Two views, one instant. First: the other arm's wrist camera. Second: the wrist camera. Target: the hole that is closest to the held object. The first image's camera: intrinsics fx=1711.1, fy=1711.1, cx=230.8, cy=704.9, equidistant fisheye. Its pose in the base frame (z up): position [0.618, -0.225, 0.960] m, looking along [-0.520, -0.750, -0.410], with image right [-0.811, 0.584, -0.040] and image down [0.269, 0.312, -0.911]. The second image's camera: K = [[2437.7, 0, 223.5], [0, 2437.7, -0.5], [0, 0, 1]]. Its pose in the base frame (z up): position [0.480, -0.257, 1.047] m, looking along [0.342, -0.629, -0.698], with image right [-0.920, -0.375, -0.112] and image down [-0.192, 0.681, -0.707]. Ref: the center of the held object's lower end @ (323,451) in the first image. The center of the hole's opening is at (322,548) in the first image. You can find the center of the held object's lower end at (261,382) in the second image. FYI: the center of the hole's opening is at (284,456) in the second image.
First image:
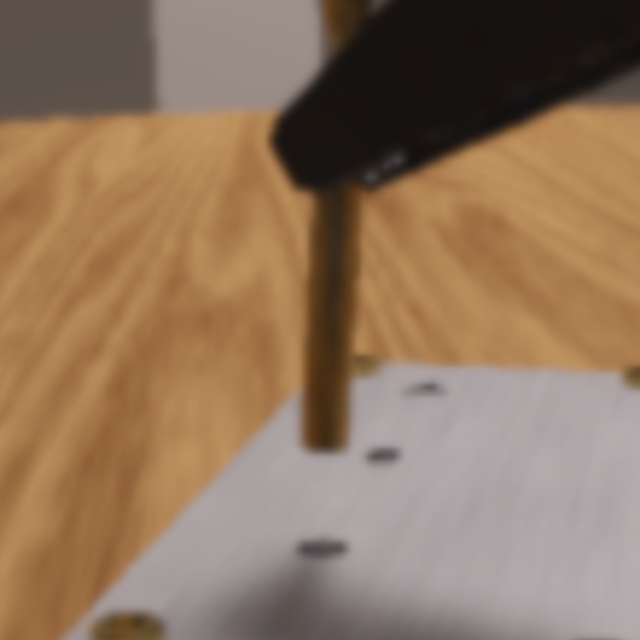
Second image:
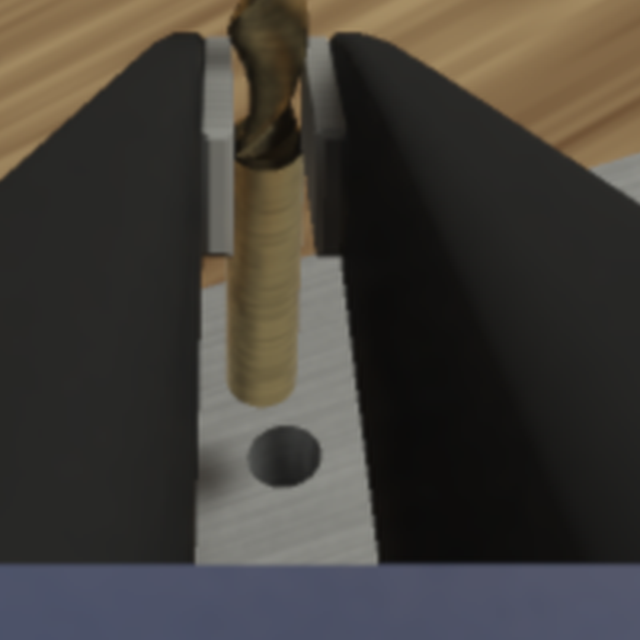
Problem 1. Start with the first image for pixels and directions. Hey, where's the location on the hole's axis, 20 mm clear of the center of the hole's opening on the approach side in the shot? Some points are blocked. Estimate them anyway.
(317,334)
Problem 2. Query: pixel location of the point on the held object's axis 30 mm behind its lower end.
(341,114)
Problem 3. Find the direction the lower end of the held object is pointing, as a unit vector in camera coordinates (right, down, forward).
[-0.04, 0.94, 0.33]
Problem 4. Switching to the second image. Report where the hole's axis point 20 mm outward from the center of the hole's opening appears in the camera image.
(254,270)
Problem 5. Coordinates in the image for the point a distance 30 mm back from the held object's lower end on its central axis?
(267,71)
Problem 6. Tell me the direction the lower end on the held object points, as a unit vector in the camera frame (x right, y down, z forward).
[0.00, 0.69, 0.72]
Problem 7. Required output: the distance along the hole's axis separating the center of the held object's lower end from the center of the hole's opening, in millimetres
9.5 mm
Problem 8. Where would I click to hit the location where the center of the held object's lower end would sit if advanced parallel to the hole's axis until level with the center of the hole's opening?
(275,466)
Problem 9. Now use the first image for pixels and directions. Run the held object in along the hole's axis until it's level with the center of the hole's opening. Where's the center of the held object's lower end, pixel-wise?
(326,551)
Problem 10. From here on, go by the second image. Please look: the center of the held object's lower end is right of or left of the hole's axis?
Left
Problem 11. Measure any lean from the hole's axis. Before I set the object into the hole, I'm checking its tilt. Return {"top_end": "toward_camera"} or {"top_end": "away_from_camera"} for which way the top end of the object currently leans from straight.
{"top_end": "toward_camera"}
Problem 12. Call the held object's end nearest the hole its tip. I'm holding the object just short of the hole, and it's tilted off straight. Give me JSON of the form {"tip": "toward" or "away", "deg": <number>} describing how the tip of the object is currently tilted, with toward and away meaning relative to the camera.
{"tip": "away", "deg": 2.2}
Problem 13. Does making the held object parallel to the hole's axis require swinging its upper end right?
No
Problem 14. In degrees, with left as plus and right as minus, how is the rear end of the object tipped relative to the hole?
-6.2°
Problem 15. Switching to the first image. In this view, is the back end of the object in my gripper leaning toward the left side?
No
